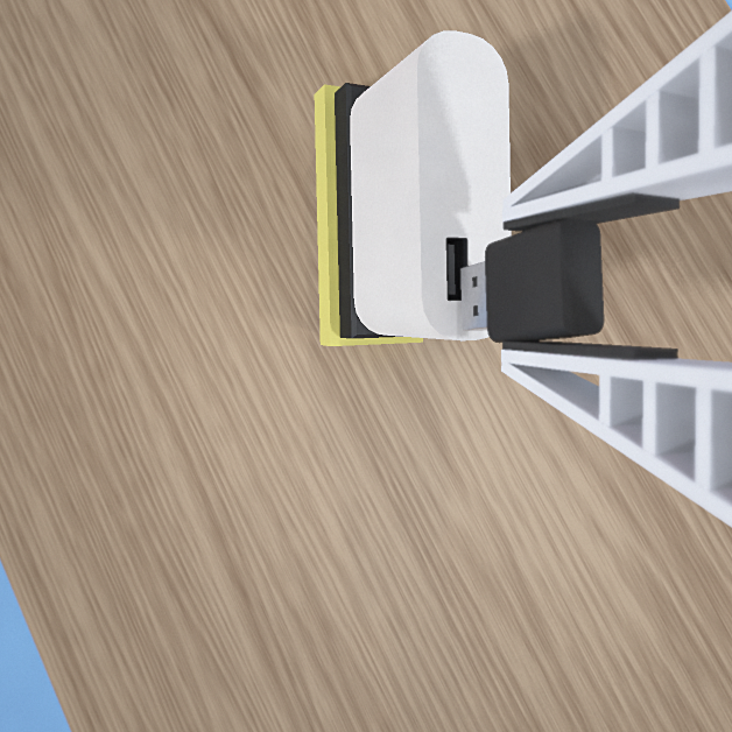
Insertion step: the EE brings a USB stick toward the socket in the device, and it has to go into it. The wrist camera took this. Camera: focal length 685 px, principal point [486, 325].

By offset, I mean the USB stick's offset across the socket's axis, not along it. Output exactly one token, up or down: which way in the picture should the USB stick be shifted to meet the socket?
up
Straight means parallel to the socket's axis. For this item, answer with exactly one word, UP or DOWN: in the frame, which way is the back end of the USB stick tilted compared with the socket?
UP
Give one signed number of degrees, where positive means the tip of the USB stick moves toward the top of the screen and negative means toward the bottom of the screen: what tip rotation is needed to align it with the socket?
5
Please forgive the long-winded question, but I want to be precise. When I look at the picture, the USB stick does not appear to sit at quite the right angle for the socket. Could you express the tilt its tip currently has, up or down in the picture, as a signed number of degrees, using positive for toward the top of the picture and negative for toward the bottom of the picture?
-5°
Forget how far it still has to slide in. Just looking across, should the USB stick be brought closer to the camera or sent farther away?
closer
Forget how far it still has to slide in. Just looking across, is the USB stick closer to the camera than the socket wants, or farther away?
farther away
